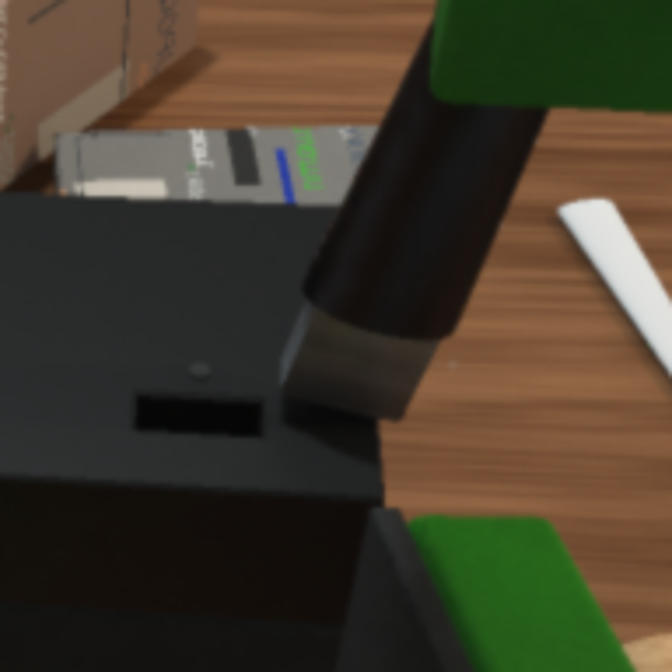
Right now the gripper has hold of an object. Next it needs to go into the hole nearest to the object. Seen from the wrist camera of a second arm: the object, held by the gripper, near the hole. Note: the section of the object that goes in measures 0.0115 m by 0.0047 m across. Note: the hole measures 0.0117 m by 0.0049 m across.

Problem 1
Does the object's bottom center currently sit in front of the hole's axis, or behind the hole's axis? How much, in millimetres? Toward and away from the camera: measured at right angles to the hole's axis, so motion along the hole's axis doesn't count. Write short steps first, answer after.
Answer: Bottom at (338, 394), hole at (198, 413)
Gap along the axis ≈ 1.5 mm
Pushed straight in, it lands at (336, 405)
Its miss has a component of 26.0 px away from the viewer
Scale that way ≈ 7.25 px/mm
Offset = 26.0 / 7.25 = 3.6 mm
Answer: Behind, 3.6 mm

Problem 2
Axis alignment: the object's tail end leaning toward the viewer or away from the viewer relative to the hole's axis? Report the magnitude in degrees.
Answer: Away, 5°

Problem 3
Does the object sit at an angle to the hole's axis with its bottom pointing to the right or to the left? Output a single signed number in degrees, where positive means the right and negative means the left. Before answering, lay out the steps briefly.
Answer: Bottom at (338, 394)
20 mm back along its center line: (418, 220)
If it were straight, that would be at (371, 223)
The difference has a component of 47.4 px to the right
At about 12.01 px/mm, that's 47.4 / 12.01 = 3.9 mm
Its tail end leans asin(3.9 / 20) = 11° that way, so its bottom points to the left
Answer: -11

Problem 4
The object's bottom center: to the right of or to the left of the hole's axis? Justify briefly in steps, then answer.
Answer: Bottom at (338, 394), hole at (198, 413)
Gap along the axis ≈ 1.5 mm
Pushed straight in, it lands at (336, 405)
Its miss has a component of 135.0 px to the right
Scale that way ≈ 10.87 px/mm
Offset = 135.0 / 10.87 = 12.4 mm
Answer: Right

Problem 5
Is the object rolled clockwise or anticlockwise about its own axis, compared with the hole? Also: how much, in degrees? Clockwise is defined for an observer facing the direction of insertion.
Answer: Clockwise, 3°

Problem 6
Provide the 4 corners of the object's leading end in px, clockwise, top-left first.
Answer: (282, 365), (395, 393), (396, 423), (281, 394)

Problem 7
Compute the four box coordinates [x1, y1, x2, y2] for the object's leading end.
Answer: [281, 365, 396, 423]
